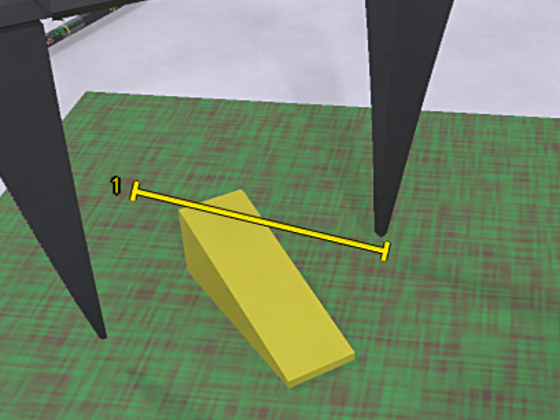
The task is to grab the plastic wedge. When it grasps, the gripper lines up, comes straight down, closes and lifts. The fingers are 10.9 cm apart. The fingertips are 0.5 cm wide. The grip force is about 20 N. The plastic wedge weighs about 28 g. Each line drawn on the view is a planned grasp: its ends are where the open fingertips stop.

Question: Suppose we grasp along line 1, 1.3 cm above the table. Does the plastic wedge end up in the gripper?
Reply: No.
